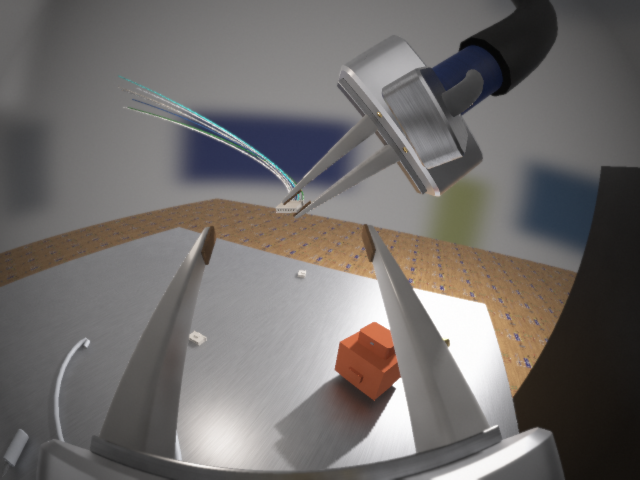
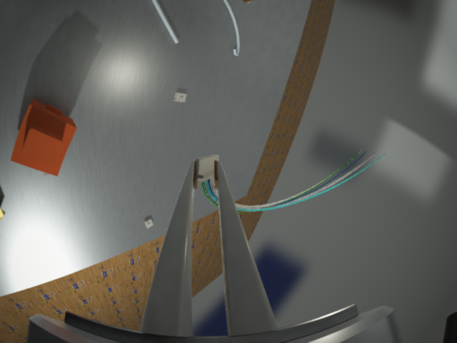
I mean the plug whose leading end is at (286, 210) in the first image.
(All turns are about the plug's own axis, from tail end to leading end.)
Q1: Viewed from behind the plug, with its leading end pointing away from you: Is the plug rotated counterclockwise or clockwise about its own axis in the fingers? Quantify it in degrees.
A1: 30.8° counterclockwise
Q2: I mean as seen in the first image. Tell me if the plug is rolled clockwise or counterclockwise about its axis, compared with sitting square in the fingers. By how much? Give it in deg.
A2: 30.8° clockwise
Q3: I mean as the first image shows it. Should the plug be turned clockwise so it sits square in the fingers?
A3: No
